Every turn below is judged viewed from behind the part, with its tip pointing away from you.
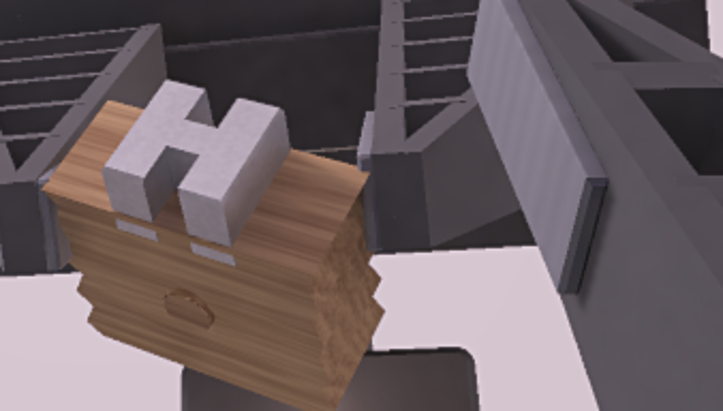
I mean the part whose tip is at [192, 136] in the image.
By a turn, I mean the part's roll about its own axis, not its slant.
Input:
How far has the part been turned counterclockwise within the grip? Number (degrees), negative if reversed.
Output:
24
